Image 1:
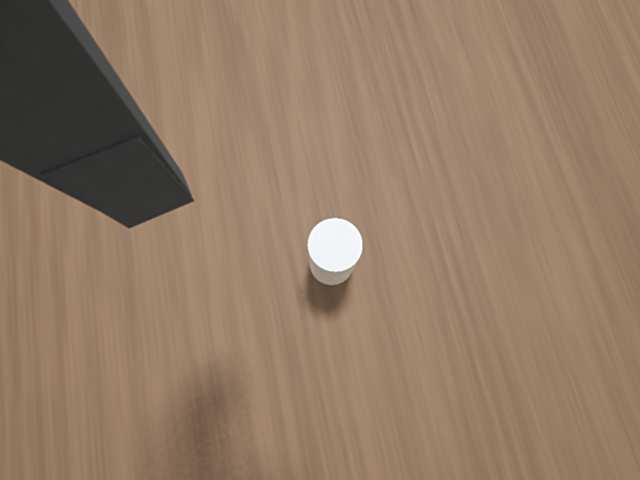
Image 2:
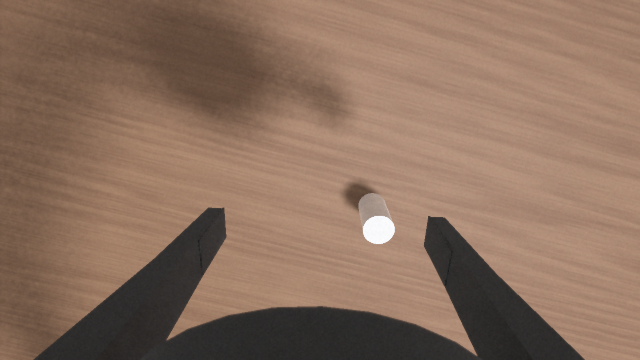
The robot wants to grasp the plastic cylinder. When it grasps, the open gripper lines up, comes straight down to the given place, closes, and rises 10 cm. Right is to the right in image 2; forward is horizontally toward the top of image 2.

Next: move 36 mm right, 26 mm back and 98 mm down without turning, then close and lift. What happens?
A finger catches its edge, and pushes it aside.

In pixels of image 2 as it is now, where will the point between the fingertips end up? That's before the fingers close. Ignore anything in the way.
[375, 198]

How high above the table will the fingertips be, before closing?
26 mm

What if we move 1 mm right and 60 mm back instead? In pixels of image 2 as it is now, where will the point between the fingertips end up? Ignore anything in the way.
[325, 331]

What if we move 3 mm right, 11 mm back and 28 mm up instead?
[332, 286]
